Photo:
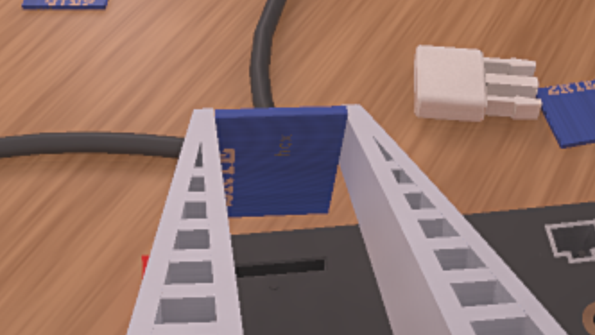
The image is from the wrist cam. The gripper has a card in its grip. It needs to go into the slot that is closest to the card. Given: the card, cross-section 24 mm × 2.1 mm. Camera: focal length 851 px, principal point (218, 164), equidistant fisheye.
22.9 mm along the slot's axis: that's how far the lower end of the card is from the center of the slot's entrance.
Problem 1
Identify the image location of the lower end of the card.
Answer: (270, 212)

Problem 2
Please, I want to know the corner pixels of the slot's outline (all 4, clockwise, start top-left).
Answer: (218, 267), (324, 258), (326, 269), (219, 278)

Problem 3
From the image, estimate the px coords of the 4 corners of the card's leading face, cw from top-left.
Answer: (213, 210), (326, 205), (328, 214), (213, 218)

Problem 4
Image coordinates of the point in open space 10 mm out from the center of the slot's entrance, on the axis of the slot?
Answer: (271, 244)

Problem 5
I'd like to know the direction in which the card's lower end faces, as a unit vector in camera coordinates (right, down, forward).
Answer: [-0.01, 0.61, 0.79]

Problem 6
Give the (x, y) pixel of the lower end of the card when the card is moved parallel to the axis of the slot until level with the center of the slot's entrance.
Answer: (272, 268)

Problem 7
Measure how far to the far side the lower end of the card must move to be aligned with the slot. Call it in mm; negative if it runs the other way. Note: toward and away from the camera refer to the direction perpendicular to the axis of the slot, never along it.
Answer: 0.2

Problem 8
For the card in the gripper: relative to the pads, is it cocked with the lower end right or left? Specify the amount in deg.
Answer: 0°

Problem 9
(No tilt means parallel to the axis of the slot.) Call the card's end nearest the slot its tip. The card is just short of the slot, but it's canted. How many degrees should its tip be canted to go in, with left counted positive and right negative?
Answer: -4°

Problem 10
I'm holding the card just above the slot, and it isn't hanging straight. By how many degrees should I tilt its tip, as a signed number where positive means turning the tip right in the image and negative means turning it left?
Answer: 4°
